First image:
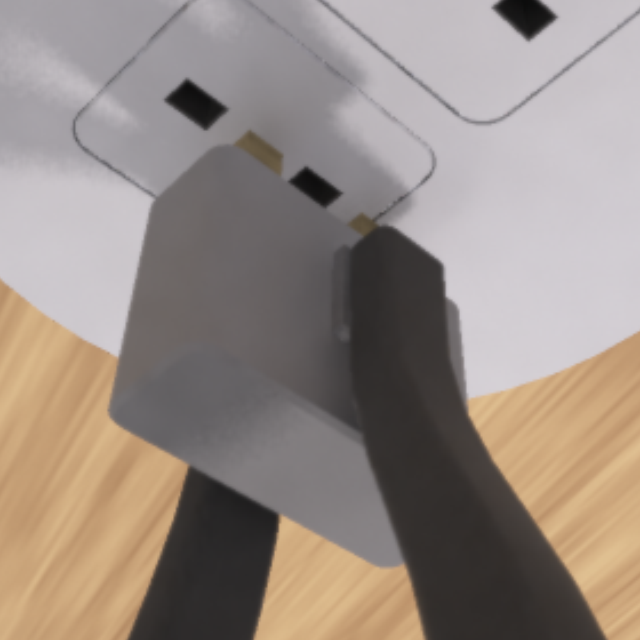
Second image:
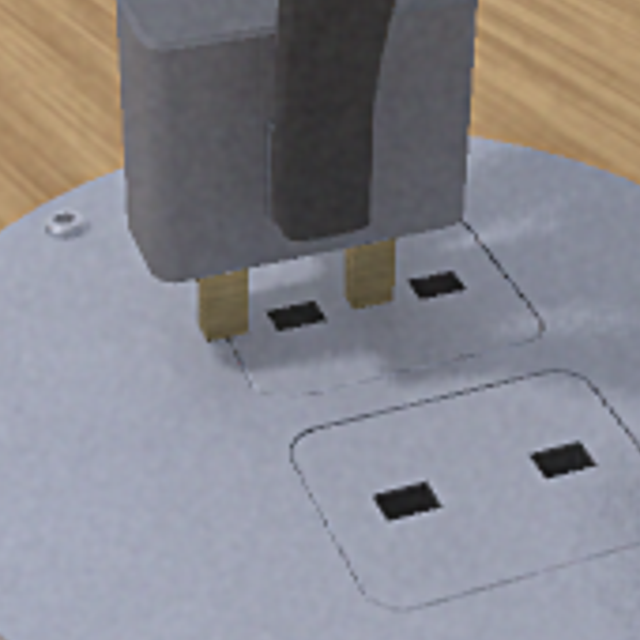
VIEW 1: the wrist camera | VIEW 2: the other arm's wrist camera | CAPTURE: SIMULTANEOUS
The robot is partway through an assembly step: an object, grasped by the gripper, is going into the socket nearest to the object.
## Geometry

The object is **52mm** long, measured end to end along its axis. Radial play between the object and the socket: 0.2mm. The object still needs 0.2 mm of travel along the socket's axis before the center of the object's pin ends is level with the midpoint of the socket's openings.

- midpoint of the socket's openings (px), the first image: (256, 148)
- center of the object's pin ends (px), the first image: (314, 189)
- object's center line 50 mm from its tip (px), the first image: (302, 455)
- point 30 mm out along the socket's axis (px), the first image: (240, 292)
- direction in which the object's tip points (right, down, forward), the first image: [-0.02, -0.66, 0.75]
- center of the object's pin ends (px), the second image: (297, 315)
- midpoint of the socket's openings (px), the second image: (367, 300)
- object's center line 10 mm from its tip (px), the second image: (297, 258)
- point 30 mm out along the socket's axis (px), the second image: (371, 123)
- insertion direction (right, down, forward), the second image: [-0.04, 0.85, 0.52]
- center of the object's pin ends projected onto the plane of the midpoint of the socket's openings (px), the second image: (297, 317)
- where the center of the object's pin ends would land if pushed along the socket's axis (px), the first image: (314, 188)

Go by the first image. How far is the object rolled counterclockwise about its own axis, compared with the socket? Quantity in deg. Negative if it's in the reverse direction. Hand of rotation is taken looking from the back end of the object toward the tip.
0

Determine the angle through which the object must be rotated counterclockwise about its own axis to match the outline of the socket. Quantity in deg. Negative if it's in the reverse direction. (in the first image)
0

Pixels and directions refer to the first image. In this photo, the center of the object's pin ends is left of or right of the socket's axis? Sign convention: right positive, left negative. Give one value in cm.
+0.89

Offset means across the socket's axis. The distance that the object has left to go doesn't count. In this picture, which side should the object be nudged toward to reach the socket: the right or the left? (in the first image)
It should be nudged toward the left.

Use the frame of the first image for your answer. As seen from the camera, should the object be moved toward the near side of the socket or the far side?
near

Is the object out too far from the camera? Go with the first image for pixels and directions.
Yes

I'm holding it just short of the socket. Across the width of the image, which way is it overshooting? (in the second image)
To the left.

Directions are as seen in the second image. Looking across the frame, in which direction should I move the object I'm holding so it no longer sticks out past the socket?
To the right.
